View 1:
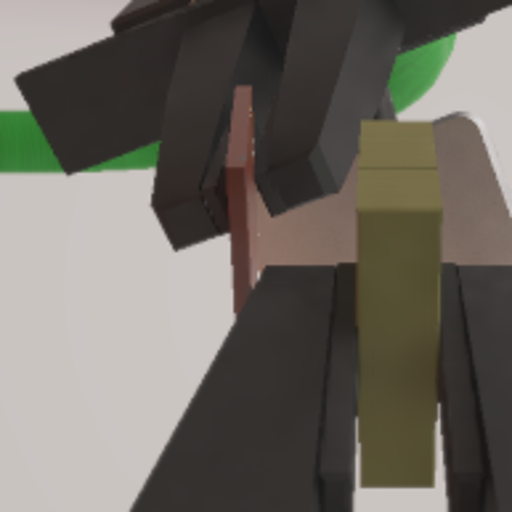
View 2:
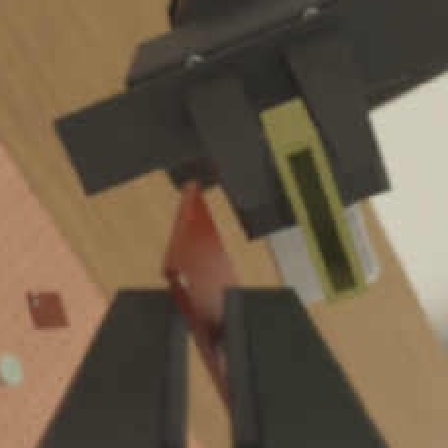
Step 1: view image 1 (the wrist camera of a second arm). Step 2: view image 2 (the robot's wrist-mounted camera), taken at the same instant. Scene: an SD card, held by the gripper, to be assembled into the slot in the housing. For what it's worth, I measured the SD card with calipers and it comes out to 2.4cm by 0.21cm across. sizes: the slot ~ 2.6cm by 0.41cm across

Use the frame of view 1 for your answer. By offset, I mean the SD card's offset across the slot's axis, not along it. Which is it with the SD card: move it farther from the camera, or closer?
Move it closer to the camera, 5.0 mm.

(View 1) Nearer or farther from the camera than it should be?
farther
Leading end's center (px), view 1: (241, 269)
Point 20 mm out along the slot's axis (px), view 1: (393, 182)
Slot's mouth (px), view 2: (323, 224)

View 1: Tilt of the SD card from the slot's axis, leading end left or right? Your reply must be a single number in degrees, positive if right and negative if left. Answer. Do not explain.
5

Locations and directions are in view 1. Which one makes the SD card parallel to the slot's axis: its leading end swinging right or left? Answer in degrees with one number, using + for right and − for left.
-5
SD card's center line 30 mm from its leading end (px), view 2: (205, 338)

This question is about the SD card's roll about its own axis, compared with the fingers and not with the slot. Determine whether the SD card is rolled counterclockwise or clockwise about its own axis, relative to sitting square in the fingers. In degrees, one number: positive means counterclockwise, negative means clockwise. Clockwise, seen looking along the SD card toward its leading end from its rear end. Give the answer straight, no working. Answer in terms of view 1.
22
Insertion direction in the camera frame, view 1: [0.00, 0.45, -0.89]
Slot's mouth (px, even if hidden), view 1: (395, 248)
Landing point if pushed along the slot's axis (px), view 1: (240, 270)
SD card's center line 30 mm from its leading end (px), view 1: (247, 176)
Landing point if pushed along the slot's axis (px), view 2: (218, 245)
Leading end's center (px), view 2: (218, 246)
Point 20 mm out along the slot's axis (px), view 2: (343, 275)
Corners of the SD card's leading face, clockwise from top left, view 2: (184, 183), (196, 179), (249, 305), (238, 309)
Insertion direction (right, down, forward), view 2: [-0.01, -0.45, 0.89]

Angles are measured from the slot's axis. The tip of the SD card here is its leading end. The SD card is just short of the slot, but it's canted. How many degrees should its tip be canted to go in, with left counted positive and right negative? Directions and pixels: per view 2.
+5°

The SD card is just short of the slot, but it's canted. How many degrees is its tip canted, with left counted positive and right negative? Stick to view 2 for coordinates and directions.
-5°
